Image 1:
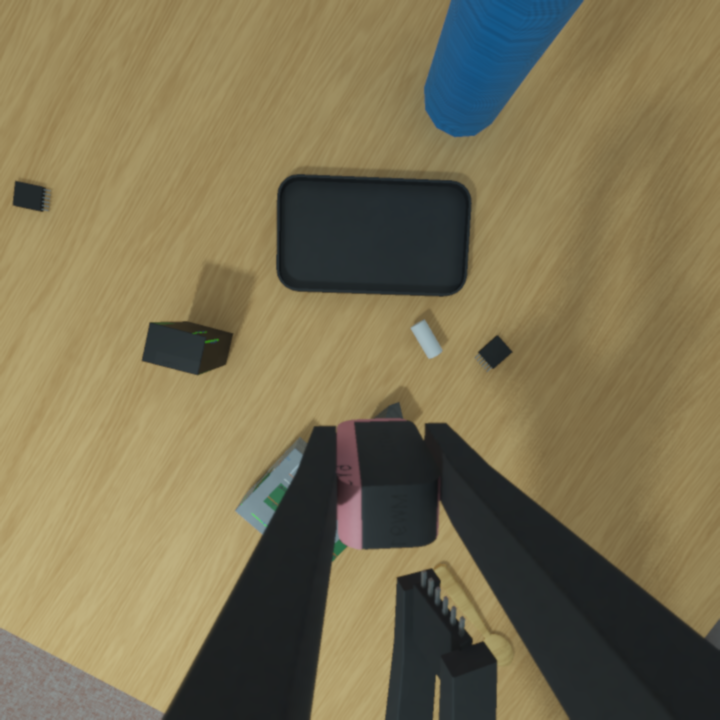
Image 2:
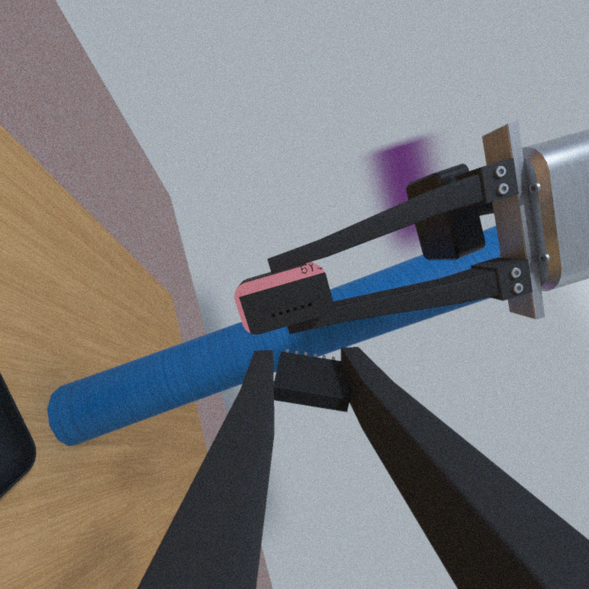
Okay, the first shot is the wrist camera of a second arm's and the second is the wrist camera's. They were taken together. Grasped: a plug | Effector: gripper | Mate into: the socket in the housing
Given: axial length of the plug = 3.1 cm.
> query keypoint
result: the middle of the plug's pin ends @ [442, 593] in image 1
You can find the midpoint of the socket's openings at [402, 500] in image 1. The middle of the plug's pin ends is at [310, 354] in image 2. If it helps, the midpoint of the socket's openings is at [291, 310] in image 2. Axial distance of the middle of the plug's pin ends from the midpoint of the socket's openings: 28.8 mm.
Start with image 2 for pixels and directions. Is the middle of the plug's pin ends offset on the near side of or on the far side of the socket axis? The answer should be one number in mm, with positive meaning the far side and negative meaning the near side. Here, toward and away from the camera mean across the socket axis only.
+12

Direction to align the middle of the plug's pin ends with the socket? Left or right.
left

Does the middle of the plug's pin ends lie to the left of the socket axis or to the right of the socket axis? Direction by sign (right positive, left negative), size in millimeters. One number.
+2

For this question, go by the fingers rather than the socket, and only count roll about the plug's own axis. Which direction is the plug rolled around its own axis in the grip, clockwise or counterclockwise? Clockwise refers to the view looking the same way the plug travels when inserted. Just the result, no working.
clockwise

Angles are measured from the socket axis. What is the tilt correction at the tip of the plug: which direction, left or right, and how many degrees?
Left, 7°

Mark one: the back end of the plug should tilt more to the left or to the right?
right

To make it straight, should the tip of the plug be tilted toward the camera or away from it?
The tip should be tilted 2° away from the camera.

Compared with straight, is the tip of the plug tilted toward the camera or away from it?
The tip is tilted 2° toward the camera.

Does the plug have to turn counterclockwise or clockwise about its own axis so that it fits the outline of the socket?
counterclockwise

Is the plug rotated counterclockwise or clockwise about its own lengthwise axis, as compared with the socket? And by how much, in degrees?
clockwise, 24 deg
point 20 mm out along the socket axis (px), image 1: [401, 562]
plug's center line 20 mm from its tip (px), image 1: [439, 641]
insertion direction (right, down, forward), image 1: [-0.01, -0.98, -0.20]
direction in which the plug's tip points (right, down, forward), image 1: [-0.03, -0.94, -0.33]
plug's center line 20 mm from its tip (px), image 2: [310, 380]
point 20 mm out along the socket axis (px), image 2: [294, 321]
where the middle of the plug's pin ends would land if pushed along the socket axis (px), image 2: [303, 332]
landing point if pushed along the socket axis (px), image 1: [445, 503]
